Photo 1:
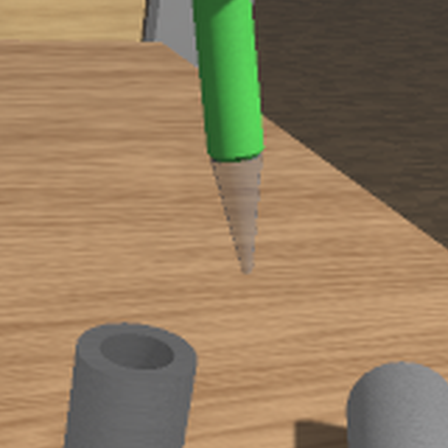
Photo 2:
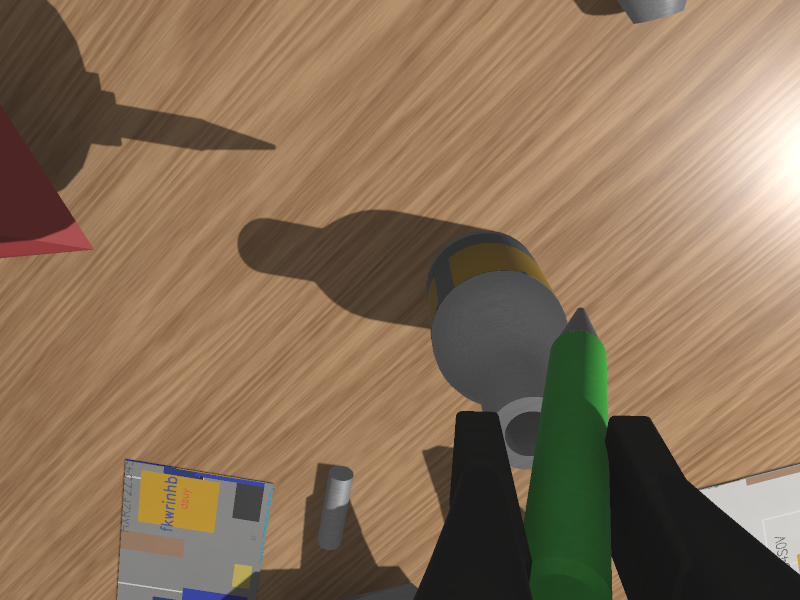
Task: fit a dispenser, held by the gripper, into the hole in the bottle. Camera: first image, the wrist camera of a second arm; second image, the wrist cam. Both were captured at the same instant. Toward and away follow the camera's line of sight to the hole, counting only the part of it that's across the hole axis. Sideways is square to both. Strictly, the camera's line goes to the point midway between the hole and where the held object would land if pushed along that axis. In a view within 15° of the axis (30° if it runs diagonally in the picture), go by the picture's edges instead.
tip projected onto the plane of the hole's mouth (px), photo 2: x=576, y=304
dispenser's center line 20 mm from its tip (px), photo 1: x=235, y=150
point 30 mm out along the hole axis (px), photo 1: x=165, y=154
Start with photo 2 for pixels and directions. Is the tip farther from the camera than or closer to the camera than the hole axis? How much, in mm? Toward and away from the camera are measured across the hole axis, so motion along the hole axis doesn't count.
23.0 mm closer
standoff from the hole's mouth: 3.4 mm
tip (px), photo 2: x=580, y=311
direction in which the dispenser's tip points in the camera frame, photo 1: [0.11, 0.95, 0.29]
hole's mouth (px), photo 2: x=530, y=434
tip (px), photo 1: x=247, y=272
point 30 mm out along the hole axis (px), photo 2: x=562, y=531
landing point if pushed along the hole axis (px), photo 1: x=243, y=291
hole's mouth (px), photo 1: x=137, y=351
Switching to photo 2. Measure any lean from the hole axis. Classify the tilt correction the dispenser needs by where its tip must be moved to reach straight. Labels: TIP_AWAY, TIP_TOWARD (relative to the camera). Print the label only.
TIP_TOWARD
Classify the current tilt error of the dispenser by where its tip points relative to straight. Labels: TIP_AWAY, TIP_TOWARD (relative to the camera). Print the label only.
TIP_AWAY
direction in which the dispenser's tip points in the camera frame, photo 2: [0.26, -0.34, 0.90]
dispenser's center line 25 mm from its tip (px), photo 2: x=577, y=369
